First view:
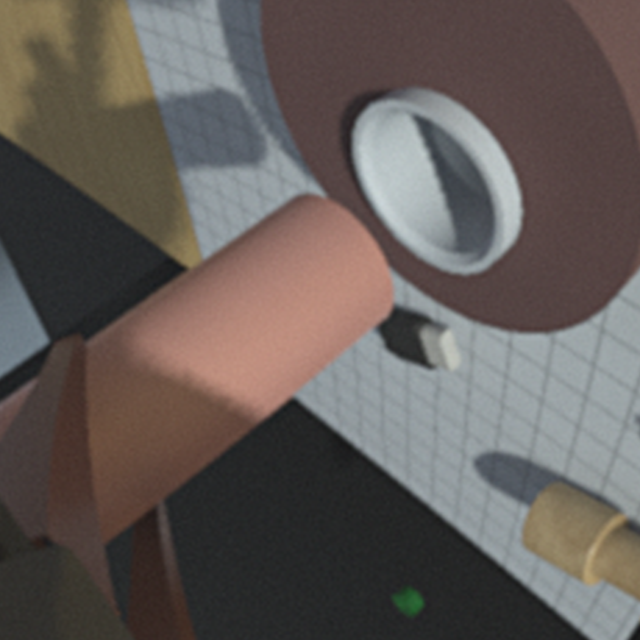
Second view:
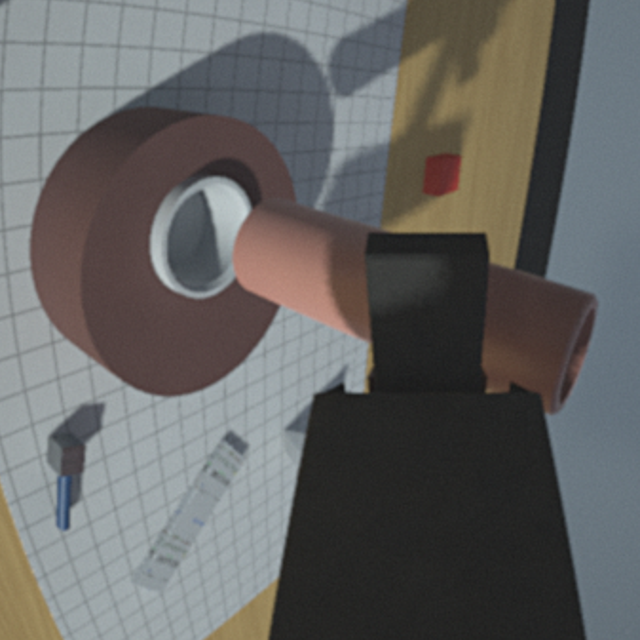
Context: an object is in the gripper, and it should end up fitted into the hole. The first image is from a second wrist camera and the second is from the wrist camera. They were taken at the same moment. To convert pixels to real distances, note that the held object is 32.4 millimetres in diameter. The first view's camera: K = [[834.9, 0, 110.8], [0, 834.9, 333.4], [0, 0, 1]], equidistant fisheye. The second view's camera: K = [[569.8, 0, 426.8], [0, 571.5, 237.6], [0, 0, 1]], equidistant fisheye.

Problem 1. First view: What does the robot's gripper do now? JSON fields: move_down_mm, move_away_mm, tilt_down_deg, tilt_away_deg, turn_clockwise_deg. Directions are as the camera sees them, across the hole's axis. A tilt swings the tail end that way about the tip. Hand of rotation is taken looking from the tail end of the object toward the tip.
{"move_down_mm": 0.0, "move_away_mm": -4.4, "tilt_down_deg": 0, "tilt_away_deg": 2, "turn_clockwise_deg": 0}
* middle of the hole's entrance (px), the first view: (424, 189)
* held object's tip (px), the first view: (336, 259)
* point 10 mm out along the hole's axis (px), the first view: (396, 212)
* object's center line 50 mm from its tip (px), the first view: (155, 397)
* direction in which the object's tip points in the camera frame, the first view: [0.79, -0.56, 0.26]
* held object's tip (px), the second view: (268, 245)
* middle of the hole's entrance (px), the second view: (210, 238)
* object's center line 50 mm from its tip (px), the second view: (394, 292)
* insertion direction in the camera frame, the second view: [-0.88, -0.23, 0.42]
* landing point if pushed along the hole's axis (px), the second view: (215, 228)
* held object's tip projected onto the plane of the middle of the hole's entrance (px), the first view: (416, 196)
